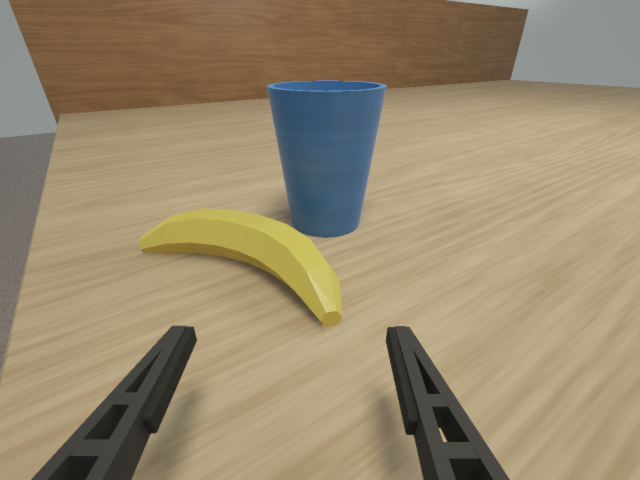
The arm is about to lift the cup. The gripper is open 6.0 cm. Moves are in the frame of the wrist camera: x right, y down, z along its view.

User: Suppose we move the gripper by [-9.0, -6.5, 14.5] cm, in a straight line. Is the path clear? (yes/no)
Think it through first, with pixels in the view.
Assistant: Path of the gripper's tip: [290, 333] to [190, 193]
Height above the table: 3.3 cm to 1.7 cm
After 7.3 cm, a finger hits the banana at [290, 252].
Answer: no

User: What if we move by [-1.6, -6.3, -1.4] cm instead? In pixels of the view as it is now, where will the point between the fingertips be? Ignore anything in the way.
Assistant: [228, 117]
